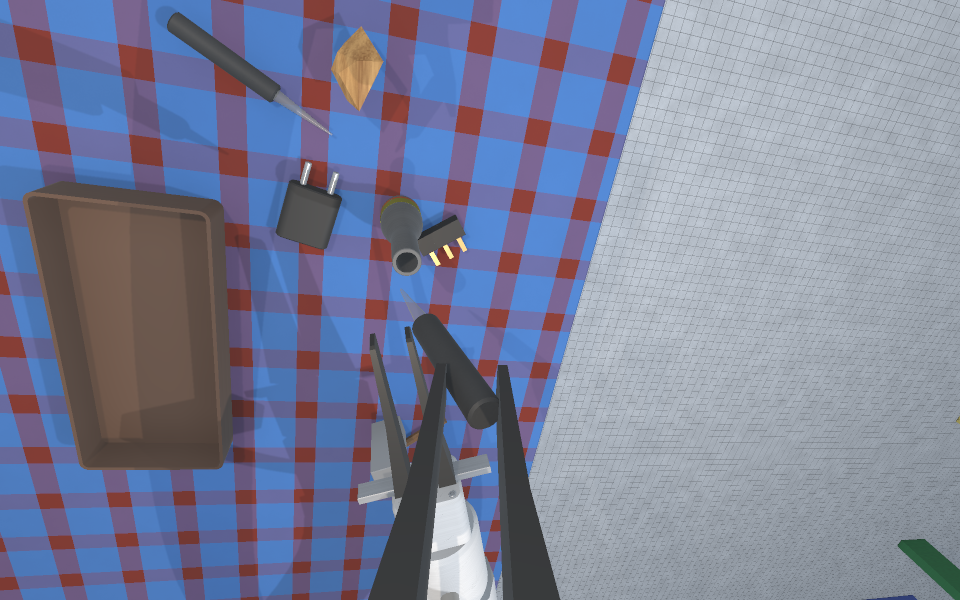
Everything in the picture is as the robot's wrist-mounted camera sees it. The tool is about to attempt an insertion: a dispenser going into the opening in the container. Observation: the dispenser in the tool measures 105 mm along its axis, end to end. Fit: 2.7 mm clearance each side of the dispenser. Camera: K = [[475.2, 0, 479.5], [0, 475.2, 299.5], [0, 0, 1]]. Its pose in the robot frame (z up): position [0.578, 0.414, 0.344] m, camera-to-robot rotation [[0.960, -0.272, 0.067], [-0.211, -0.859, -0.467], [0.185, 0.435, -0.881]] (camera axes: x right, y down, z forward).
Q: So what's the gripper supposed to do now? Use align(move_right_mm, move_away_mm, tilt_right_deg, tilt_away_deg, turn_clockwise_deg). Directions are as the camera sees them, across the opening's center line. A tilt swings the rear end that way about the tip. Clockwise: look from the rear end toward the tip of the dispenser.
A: align(4.7, -0.3, -13, -1, 0)
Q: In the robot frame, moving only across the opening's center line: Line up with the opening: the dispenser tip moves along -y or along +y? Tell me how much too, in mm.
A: 0.6 mm -y
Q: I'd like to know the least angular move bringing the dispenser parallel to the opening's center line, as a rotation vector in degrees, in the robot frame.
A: [-3, -13, 0]
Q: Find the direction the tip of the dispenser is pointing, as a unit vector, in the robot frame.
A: [-0.22, 0.05, -0.97]
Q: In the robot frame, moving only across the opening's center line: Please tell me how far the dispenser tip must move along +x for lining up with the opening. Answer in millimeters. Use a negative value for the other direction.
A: 4.7
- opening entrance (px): (406, 262)
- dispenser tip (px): (401, 289)
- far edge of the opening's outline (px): (408, 272)
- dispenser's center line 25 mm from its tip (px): (415, 310)
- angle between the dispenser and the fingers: 24°
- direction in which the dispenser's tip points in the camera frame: [-0.40, -0.41, 0.82]
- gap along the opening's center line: 36.0 mm
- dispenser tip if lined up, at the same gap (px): (410, 288)
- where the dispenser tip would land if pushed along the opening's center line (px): (398, 263)
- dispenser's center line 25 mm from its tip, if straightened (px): (403, 312)
